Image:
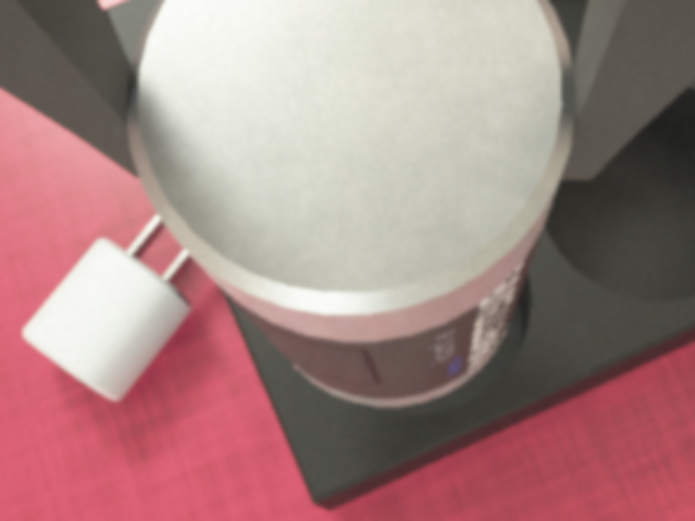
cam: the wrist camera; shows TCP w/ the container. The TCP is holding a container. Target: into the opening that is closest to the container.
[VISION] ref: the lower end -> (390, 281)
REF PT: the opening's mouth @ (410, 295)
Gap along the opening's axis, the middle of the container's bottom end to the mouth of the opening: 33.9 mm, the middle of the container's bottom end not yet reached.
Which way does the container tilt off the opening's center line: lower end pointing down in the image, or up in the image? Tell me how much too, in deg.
Up, 2°
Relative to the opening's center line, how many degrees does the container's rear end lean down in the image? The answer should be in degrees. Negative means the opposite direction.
2
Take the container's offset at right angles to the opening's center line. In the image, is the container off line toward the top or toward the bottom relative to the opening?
Toward the bottom
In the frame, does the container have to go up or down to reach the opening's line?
It has to go up in the frame.
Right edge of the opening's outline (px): (531, 295)
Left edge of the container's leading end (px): (273, 282)
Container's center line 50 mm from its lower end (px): (375, 209)
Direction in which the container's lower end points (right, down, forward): [0.00, 0.20, 0.98]
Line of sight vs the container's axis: 14°
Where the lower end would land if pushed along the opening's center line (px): (396, 319)
